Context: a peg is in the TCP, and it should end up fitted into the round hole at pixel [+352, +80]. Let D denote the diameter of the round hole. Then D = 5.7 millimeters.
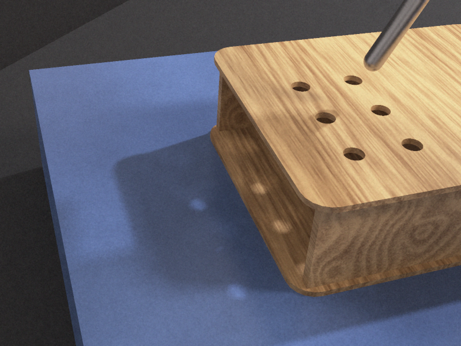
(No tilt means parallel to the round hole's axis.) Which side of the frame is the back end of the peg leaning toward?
Right

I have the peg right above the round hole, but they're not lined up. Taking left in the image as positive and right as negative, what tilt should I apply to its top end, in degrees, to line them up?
23°

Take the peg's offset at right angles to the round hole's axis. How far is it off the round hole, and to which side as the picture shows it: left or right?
3.5 mm to the right

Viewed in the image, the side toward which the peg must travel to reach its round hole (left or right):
Left

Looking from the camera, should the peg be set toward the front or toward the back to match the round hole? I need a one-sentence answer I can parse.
It should be set toward the back.

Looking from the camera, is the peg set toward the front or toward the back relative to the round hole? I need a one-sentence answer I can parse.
It is set toward the front.

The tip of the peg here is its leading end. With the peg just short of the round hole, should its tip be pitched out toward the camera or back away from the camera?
Back away from the camera

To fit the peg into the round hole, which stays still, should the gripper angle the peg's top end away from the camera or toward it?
Angle the top end 14 degrees toward the camera.

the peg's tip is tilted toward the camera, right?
yes
